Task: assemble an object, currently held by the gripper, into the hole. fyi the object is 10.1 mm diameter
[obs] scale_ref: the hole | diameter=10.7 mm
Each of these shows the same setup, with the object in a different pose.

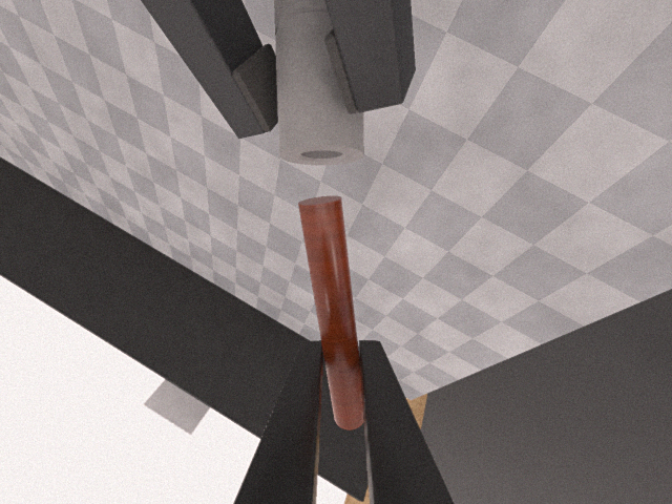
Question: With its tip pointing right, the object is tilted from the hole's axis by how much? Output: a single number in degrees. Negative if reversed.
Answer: -7
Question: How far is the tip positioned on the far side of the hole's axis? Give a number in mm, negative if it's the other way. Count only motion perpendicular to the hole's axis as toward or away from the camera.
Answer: -7
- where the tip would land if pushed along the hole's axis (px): [318, 149]

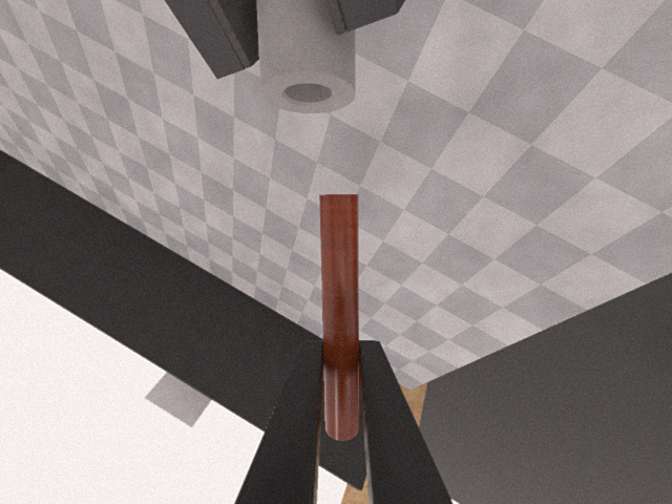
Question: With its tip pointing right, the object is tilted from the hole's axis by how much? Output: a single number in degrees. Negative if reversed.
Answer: 0
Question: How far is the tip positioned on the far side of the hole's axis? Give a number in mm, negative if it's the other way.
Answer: 6
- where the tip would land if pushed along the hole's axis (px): [337, 106]
